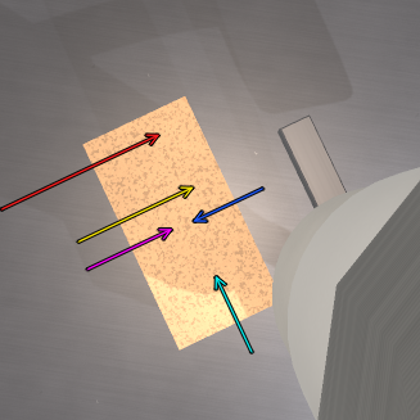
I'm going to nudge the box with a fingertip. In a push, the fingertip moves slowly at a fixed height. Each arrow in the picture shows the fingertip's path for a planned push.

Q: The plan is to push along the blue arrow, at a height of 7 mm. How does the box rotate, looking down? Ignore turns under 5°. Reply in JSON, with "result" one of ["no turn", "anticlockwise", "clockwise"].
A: {"result": "no turn"}
